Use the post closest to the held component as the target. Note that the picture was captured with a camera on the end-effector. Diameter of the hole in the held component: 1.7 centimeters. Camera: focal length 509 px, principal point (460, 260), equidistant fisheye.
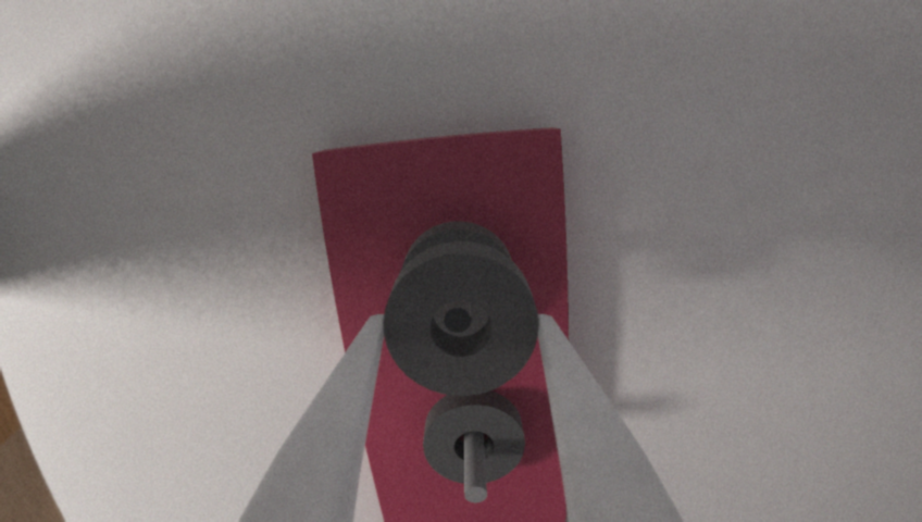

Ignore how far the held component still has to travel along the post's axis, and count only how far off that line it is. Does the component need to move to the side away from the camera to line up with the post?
Yes

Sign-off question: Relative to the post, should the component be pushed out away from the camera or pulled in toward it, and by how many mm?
Out away from the camera, 4.1 mm

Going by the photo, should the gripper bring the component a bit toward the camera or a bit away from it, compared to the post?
A bit away from the camera, 4.1 mm.

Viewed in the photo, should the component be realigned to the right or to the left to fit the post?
Left

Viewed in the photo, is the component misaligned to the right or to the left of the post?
Right
